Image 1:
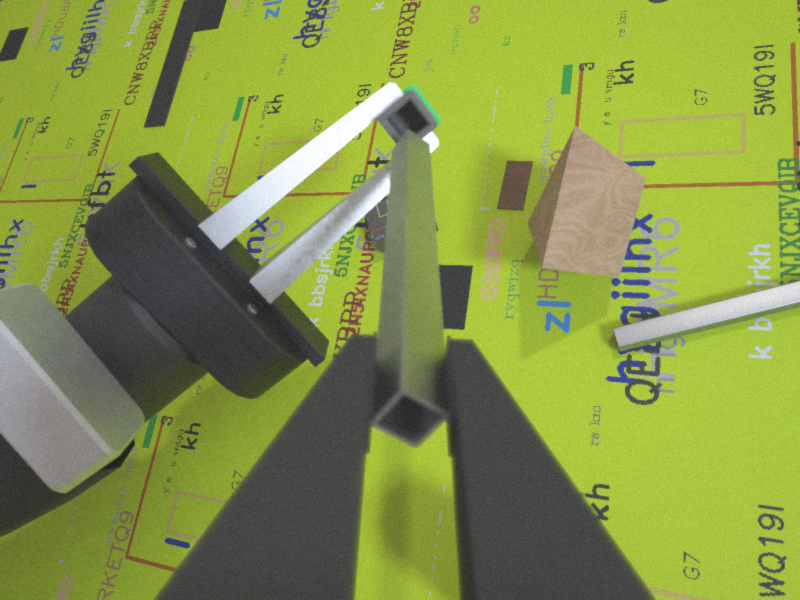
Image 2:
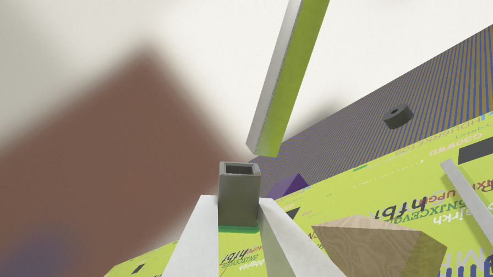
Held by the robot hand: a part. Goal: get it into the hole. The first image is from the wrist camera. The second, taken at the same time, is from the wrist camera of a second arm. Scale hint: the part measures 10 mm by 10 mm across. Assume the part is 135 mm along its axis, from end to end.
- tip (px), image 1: (410, 147)
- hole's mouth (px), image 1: (407, 122)
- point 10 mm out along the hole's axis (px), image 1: (406, 124)
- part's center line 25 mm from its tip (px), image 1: (410, 174)
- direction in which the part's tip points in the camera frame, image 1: [0.02, -0.54, 0.84]
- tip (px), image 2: (260, 150)
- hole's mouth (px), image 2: (239, 168)
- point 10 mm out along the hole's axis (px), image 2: (241, 144)
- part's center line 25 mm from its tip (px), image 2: (280, 88)
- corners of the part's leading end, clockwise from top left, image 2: (244, 143), (267, 146), (277, 157), (253, 154)
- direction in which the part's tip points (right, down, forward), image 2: [-0.27, 0.90, 0.34]
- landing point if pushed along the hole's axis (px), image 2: (258, 172)
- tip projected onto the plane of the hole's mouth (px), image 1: (411, 144)
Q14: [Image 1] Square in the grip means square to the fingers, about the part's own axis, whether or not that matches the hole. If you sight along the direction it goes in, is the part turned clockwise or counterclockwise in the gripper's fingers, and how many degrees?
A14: Clockwise, 32 degrees
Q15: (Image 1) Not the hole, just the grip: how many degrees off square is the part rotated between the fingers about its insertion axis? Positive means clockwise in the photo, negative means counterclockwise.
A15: 32°
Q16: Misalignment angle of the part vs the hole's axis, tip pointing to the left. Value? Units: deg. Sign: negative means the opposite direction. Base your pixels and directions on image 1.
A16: 1
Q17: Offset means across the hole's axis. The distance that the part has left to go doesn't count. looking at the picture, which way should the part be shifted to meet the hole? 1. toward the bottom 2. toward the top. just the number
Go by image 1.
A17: 2
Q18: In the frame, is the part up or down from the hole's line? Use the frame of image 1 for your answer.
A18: It's down from the line in the frame.
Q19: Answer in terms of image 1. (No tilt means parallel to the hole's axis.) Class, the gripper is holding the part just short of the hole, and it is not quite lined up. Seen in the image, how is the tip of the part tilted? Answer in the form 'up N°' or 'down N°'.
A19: up 12°
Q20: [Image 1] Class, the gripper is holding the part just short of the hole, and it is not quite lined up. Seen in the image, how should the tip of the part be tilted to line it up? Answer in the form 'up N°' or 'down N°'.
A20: down 12°
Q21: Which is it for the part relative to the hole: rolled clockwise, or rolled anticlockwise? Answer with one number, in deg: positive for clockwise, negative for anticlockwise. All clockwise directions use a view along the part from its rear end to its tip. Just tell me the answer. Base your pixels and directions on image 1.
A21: -16
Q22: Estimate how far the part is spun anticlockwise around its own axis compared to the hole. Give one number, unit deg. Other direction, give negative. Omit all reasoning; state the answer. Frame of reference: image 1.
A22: 16
